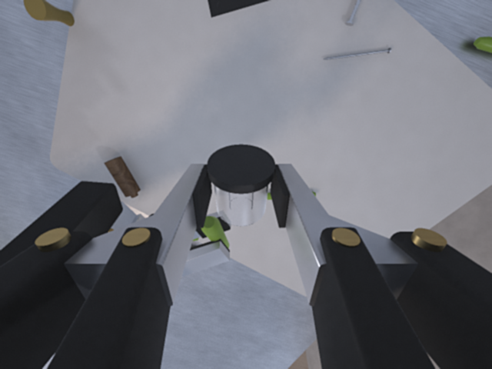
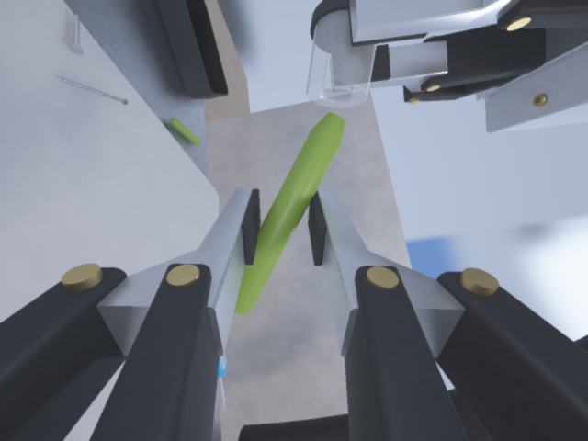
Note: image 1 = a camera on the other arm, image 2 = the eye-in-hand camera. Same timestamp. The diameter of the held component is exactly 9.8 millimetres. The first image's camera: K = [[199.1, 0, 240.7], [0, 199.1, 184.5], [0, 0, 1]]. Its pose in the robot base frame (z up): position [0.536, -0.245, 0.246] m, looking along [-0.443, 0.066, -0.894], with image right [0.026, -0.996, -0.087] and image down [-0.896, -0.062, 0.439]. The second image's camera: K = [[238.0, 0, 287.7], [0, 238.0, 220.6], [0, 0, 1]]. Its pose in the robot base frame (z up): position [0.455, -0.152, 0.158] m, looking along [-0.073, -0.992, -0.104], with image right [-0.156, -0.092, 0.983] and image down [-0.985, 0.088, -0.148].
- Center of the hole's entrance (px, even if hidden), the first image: [241, 206]
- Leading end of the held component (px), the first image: [208, 221]
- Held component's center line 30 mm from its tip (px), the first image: [216, 235]
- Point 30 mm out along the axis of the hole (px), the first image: [241, 242]
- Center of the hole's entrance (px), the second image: [336, 96]
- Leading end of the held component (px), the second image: [336, 118]
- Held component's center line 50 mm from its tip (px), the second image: [257, 267]
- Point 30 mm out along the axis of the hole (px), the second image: [322, 183]
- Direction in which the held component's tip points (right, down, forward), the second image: [0.47, -0.87, -0.12]
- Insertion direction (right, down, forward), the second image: [0.14, -0.99, -0.10]
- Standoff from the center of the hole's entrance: 12.6 mm
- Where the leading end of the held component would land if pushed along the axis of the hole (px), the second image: [343, 72]
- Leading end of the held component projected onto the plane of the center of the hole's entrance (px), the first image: [205, 204]

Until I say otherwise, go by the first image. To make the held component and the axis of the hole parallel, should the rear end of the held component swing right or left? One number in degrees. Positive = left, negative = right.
4.4

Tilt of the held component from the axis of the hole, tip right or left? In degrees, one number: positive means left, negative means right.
4.4

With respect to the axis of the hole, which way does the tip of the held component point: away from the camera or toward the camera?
Toward

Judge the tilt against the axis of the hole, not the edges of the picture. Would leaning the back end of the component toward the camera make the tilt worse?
No

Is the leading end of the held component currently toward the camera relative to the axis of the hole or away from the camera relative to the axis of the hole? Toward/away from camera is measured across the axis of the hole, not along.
Away

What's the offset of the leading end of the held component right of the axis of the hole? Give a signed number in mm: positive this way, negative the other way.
-15.6

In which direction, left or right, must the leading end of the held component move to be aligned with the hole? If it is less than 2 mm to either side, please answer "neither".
Right
